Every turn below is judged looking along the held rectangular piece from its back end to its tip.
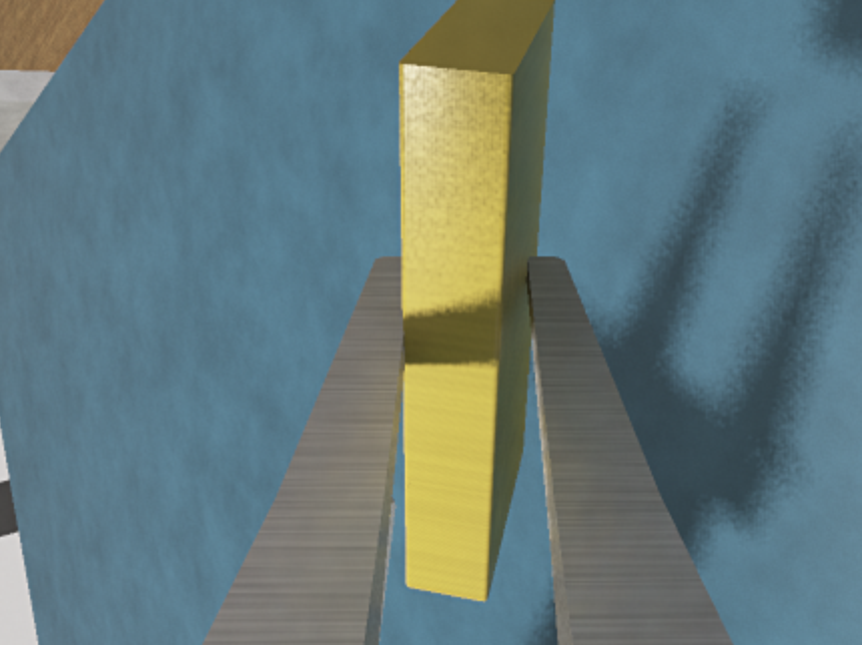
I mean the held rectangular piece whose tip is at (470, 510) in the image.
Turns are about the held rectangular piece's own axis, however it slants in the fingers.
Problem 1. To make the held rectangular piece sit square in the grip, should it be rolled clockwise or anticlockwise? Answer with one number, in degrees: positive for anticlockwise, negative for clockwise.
12
